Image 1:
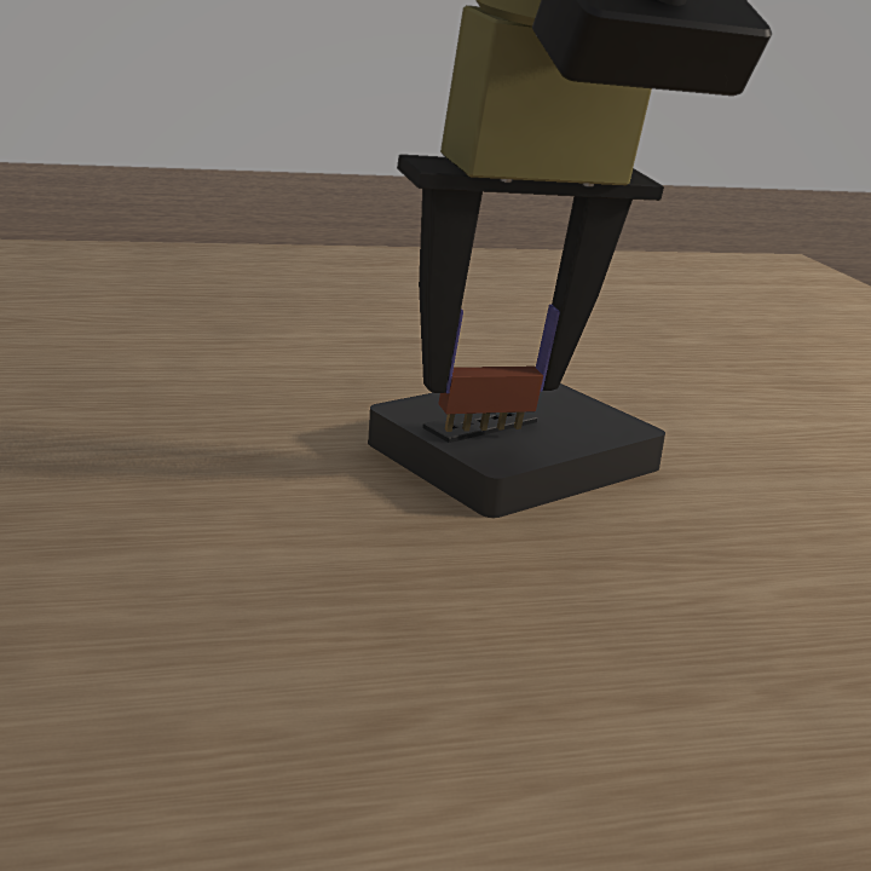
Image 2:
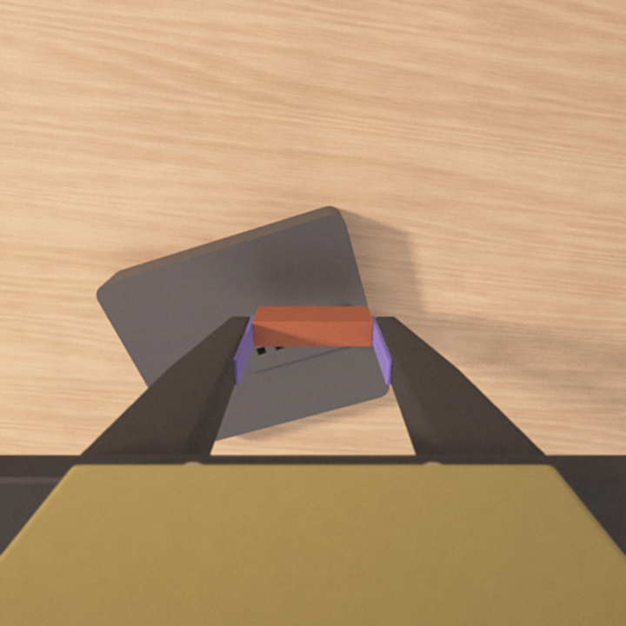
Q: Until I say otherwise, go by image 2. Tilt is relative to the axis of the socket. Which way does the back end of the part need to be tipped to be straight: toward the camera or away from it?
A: The back end needs to be tipped away from the camera.
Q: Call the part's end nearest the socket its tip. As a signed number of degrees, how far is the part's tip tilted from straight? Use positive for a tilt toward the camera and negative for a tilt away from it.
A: -6°
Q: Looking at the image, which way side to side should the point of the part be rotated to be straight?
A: Left
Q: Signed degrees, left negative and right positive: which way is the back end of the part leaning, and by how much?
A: -2°
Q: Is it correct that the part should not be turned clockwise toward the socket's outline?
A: Yes
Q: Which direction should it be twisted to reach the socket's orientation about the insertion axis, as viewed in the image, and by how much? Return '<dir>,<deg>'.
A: counterclockwise,17
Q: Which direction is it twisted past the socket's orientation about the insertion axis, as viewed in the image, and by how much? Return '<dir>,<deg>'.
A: clockwise,17
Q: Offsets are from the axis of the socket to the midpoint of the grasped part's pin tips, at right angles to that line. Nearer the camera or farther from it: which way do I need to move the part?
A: Farther from it.
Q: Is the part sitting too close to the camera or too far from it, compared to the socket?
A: Too close
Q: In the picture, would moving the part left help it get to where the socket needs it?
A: Yes
